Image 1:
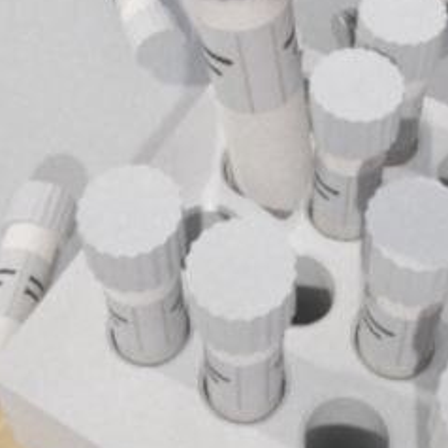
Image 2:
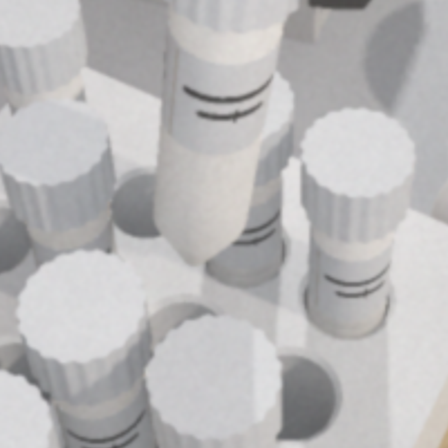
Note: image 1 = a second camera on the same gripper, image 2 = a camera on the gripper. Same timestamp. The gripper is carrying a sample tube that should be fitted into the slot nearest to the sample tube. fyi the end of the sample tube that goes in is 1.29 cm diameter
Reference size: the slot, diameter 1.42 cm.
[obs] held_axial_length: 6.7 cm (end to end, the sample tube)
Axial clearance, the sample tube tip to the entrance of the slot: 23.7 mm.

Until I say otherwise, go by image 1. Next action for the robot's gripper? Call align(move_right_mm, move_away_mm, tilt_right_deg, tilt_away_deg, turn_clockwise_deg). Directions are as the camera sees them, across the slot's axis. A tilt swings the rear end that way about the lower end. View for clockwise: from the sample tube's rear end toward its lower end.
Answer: align(3.1, -0.6, 7, -2, 0)
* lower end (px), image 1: (282, 212)
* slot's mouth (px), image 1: (297, 286)
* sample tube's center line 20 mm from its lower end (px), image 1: (268, 136)
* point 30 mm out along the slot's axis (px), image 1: (302, 194)
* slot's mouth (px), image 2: (182, 337)
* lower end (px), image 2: (194, 256)
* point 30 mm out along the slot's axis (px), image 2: (170, 226)
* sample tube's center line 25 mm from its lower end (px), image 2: (208, 152)
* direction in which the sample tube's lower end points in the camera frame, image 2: [-0.12, 0.70, 0.71]
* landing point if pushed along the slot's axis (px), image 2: (201, 342)
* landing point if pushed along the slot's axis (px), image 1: (281, 282)
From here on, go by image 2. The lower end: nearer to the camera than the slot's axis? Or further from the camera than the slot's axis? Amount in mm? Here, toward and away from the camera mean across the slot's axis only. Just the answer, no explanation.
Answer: 1.2 mm nearer
